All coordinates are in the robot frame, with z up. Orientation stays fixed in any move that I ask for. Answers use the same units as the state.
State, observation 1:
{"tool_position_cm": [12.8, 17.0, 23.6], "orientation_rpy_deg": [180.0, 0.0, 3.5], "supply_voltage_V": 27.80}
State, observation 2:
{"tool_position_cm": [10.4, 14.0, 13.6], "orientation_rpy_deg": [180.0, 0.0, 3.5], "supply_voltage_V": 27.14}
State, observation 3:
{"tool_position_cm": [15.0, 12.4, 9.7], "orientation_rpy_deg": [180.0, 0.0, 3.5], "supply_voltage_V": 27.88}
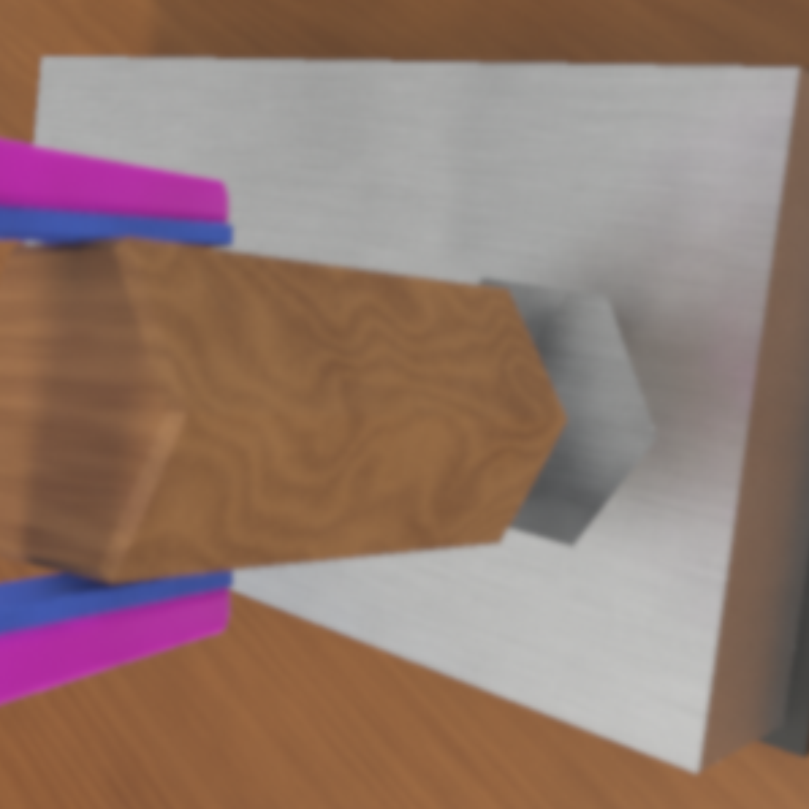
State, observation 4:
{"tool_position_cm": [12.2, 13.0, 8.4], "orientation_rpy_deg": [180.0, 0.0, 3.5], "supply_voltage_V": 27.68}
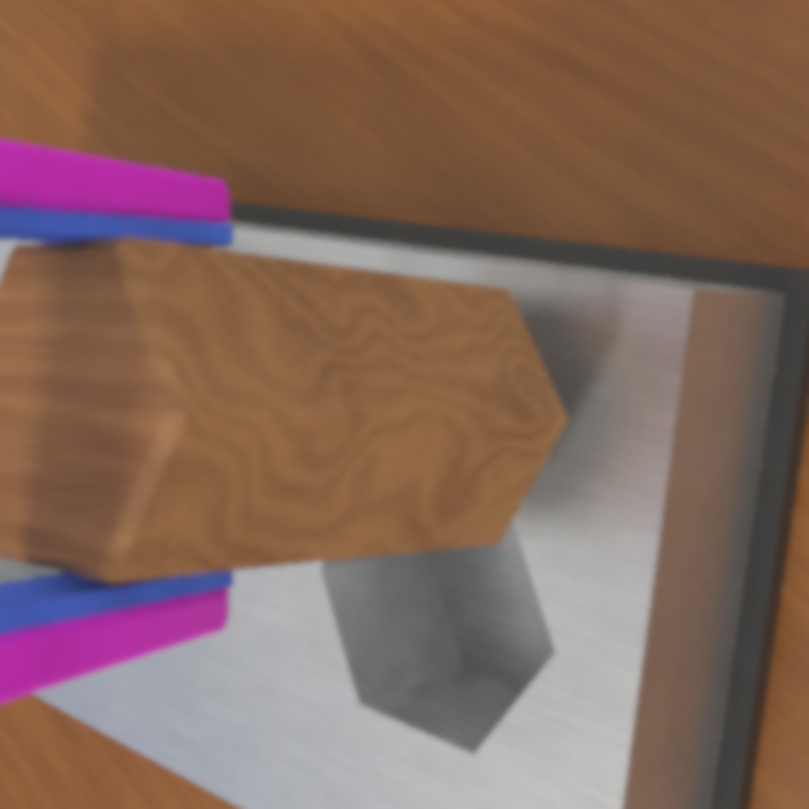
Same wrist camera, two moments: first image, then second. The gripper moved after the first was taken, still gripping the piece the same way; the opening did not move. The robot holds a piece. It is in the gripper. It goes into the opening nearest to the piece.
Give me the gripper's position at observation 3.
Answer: [15.0, 12.4, 9.7]
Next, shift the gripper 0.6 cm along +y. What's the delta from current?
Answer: [0.0, 0.6, 0.0]
